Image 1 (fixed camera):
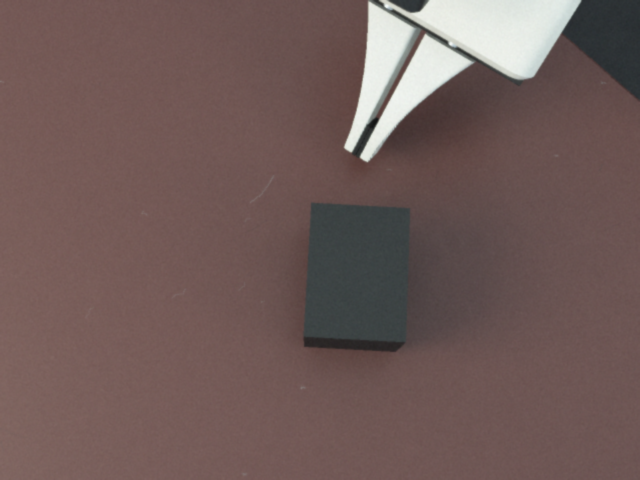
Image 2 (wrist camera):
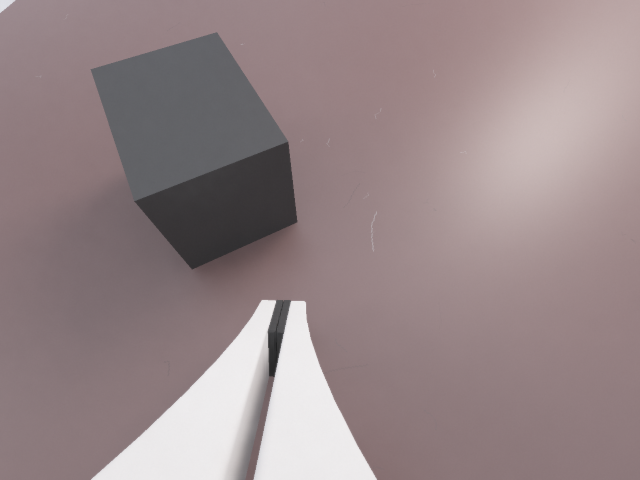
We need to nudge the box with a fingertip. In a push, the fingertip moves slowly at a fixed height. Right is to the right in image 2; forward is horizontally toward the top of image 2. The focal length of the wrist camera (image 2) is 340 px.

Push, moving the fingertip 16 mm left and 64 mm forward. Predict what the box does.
It slides, and turns counterclockwise by about 25° (seen from above).

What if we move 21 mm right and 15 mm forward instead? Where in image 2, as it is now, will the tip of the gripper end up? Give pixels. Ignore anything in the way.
[345, 279]

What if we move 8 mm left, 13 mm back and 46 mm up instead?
[220, 324]

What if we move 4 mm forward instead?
[284, 307]
